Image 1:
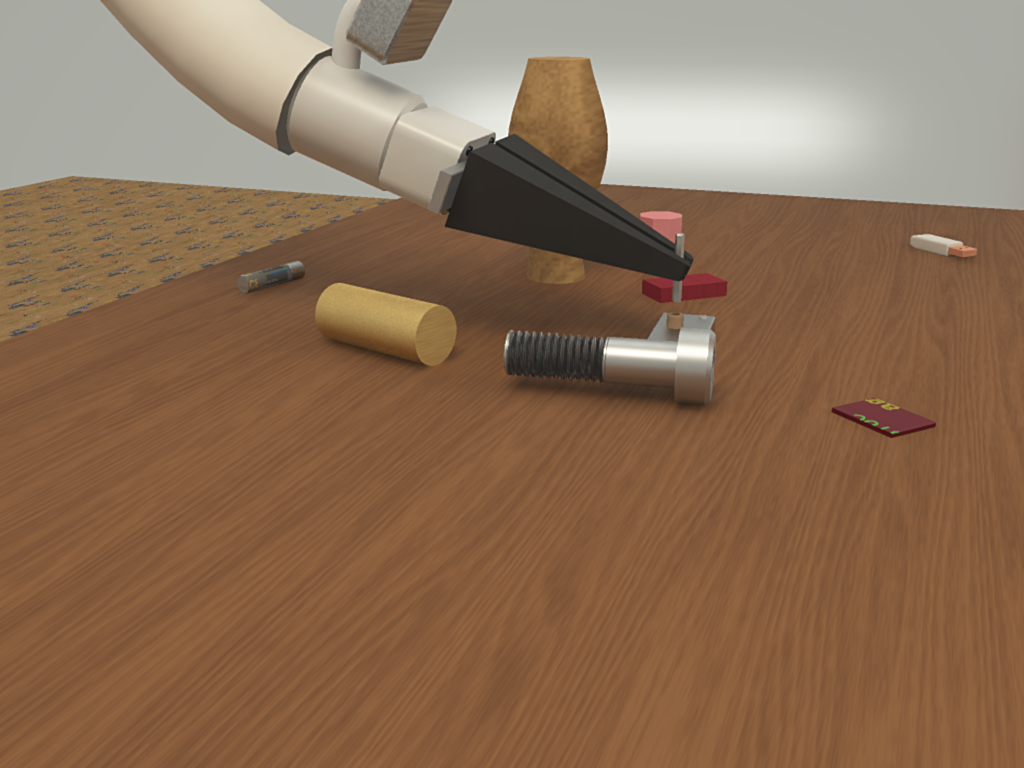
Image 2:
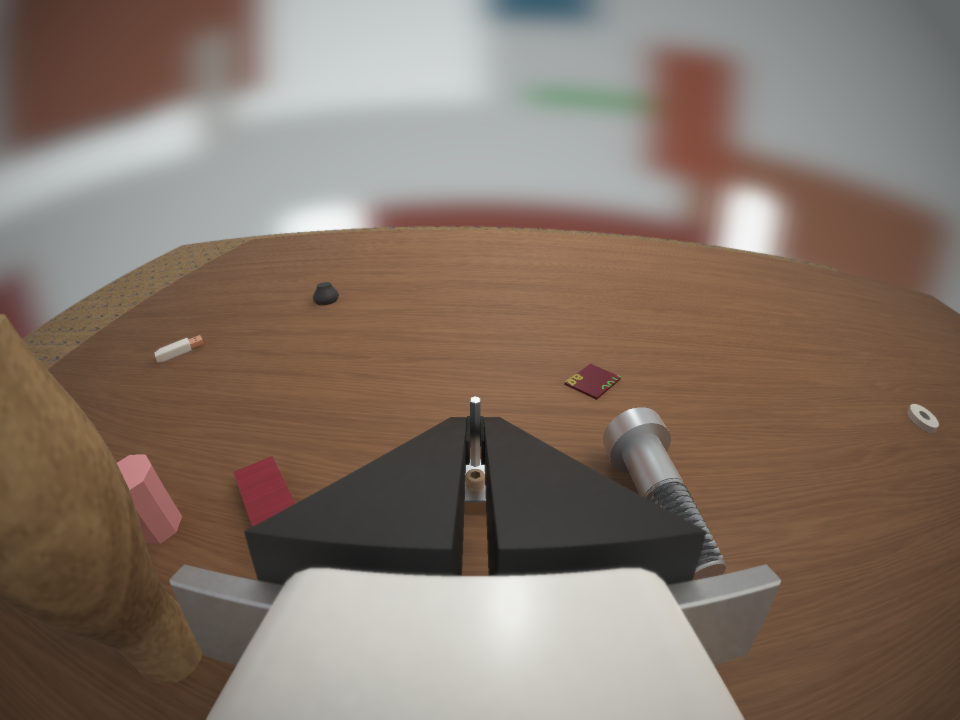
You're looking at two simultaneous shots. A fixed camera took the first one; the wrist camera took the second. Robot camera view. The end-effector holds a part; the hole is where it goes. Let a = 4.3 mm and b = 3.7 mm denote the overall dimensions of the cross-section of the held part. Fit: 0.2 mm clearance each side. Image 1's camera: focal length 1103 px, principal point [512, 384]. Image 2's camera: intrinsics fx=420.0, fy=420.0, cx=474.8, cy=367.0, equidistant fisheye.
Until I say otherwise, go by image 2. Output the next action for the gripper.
It's lined up and straight, so slide it straight in.
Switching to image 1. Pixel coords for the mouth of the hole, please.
[675, 314]
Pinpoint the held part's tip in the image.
[676, 301]
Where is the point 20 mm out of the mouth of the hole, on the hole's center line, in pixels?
[677, 273]
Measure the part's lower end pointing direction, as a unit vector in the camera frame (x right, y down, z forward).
[0.00, 0.94, 0.33]
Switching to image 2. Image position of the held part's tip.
[475, 464]
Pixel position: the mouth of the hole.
[475, 474]
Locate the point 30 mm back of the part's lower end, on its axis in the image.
[475, 404]
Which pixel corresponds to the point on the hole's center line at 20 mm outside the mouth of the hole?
[475, 438]
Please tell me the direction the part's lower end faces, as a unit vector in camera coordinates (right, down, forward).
[0.00, 0.86, 0.51]
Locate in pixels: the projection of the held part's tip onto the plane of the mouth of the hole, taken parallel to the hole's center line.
[475, 474]
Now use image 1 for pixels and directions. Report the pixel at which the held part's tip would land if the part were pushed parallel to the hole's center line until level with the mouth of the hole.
[675, 314]
